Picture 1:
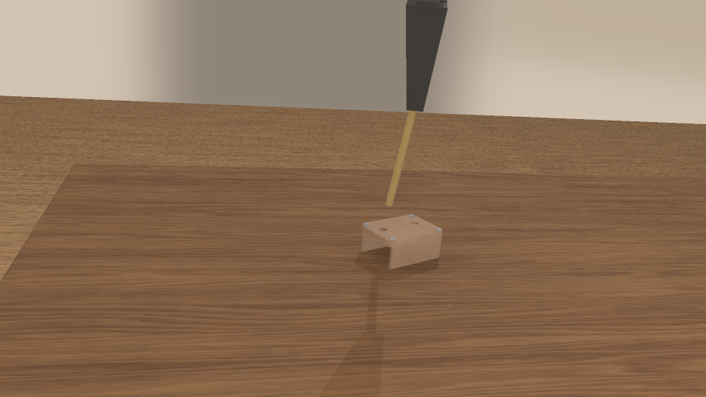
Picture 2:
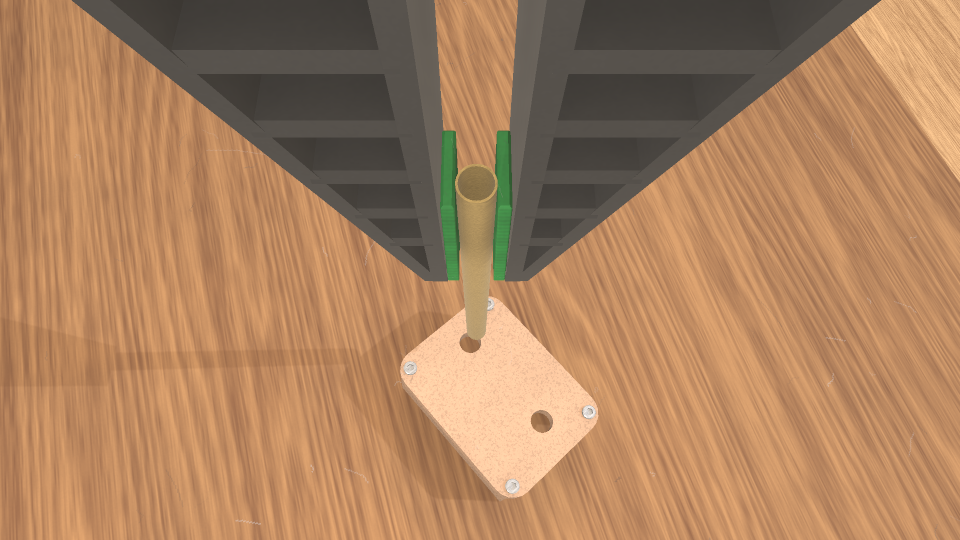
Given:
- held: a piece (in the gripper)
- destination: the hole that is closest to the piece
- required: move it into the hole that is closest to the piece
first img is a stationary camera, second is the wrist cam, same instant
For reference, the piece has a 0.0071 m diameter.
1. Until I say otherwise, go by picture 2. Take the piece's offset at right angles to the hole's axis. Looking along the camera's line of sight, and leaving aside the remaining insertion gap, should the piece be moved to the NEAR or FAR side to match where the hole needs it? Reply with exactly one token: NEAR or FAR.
FAR
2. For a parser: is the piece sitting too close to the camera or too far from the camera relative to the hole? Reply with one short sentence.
It is too close to the camera.
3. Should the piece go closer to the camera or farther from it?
Farther
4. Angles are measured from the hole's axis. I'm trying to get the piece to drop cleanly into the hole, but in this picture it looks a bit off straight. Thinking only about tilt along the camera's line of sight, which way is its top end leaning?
Toward the camera
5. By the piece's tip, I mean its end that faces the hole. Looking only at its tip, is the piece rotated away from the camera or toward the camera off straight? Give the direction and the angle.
Away from the camera, 9°
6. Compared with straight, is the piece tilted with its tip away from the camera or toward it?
It's tilted with its tip away from the camera.
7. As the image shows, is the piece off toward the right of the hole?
Yes
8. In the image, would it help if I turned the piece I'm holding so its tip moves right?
No
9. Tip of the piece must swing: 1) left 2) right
1
